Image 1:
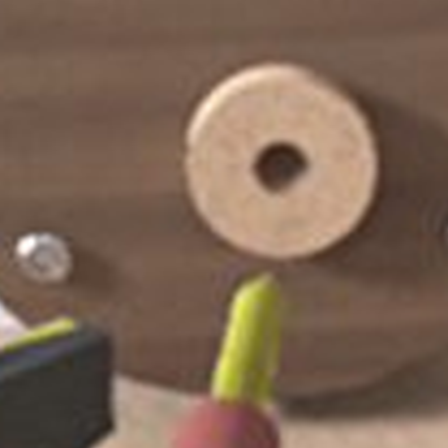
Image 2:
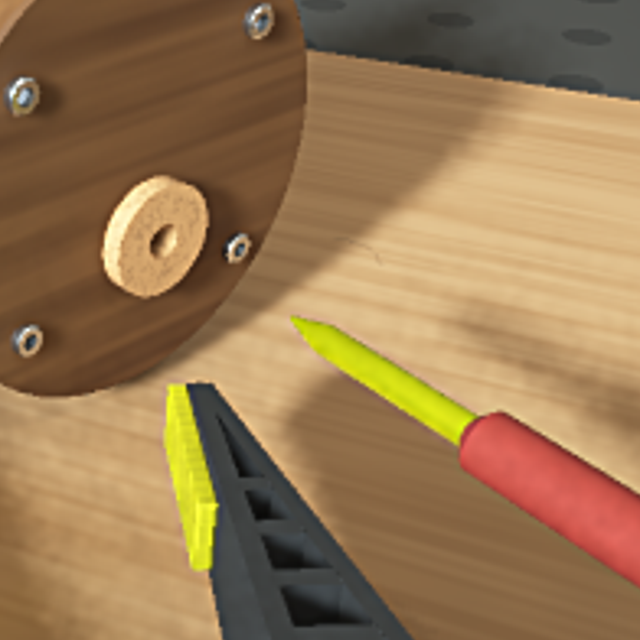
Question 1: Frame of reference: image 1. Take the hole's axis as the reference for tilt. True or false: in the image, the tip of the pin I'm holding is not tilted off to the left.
True
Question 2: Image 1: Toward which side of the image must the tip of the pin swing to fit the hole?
Left
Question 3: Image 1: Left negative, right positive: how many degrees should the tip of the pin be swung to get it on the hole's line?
-6°
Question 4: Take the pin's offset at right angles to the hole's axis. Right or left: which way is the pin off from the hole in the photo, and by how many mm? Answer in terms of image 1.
Left, 1.3 mm
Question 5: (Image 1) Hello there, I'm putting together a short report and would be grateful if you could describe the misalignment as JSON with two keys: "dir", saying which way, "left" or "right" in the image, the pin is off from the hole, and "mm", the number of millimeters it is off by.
{"dir": "left", "mm": 1.3}
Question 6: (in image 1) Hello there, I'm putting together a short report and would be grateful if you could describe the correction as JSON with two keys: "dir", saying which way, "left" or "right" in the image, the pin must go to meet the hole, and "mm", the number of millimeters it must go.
{"dir": "right", "mm": 1.3}
